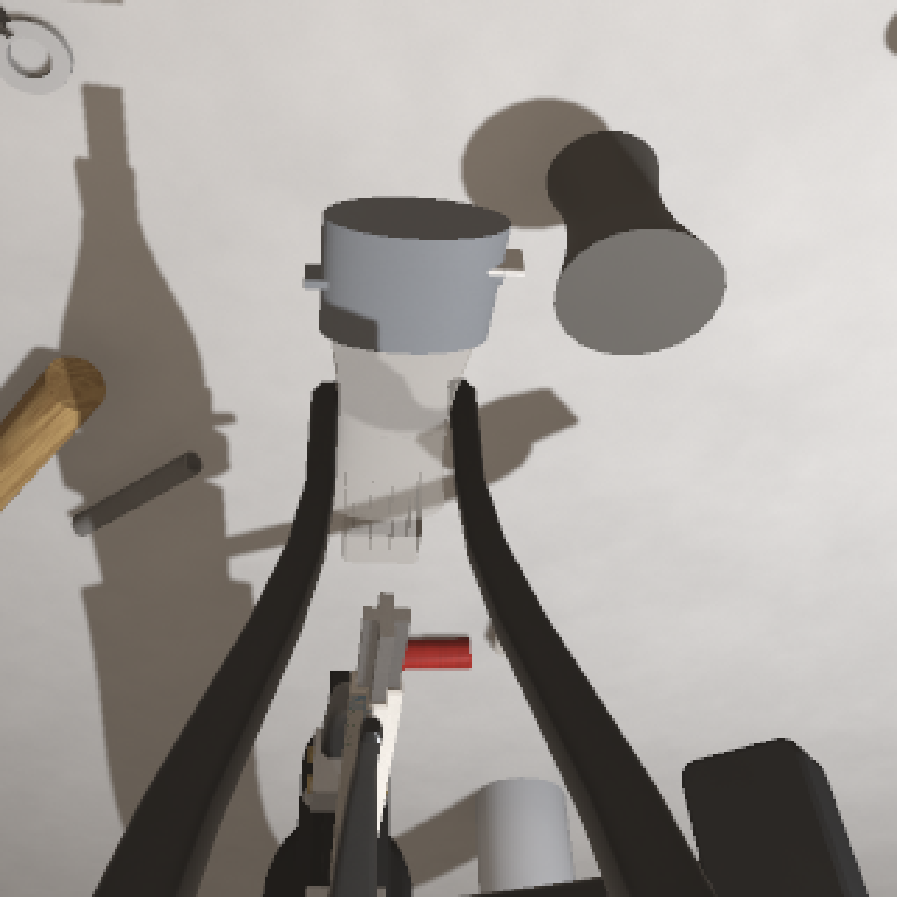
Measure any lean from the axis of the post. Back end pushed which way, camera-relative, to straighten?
Away from the camera.
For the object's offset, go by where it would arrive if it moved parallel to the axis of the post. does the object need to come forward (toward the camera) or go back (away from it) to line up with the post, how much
forward, 1.2 mm
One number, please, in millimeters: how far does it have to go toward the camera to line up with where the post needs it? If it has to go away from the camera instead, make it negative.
+1.2 mm
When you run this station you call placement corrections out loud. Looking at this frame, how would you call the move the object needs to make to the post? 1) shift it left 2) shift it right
2
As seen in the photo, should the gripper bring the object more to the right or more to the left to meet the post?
It should bring it more to the right.
